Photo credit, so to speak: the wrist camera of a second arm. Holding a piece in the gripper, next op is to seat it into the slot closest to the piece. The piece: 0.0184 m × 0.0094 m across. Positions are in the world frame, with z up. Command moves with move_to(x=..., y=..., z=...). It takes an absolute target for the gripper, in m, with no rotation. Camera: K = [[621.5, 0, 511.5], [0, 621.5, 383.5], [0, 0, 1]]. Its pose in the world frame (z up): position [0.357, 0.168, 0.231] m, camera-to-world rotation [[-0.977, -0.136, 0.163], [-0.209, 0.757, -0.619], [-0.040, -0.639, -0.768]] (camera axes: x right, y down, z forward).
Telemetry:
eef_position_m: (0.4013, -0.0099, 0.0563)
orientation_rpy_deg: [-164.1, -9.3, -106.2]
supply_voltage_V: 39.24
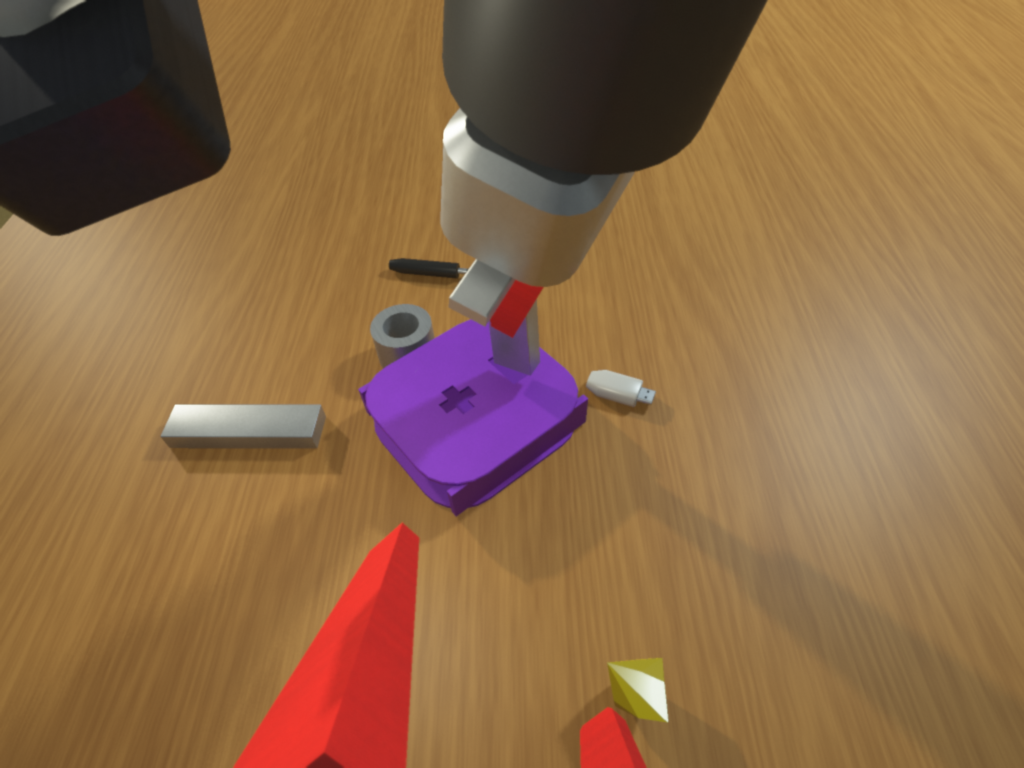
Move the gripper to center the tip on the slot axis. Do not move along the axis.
move_to(x=0.4061, y=-0.0141, z=0.0563)
